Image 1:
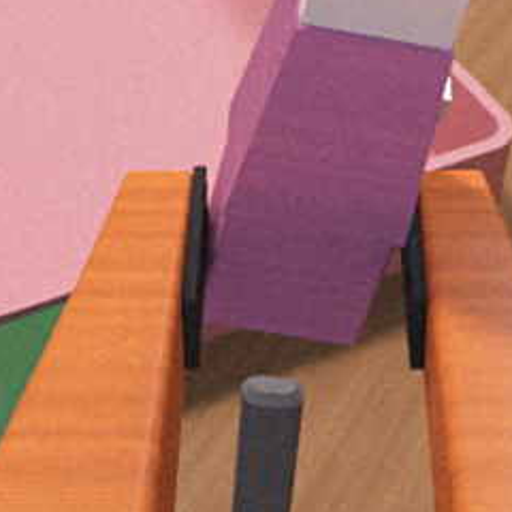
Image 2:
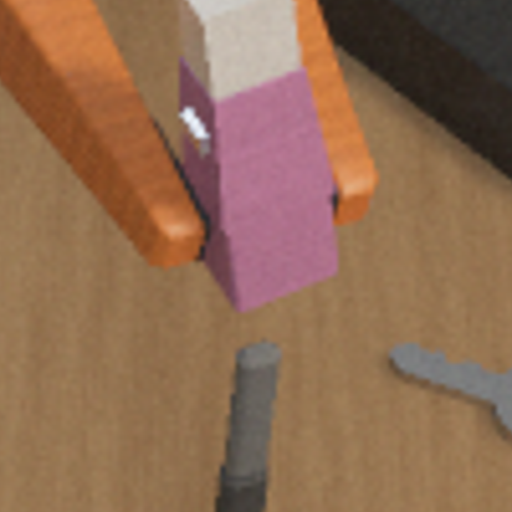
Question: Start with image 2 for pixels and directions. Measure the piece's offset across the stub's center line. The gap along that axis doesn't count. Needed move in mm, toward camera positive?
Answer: 1 mm
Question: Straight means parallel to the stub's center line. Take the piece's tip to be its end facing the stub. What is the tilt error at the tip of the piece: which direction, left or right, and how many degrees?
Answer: Right, 10.1°
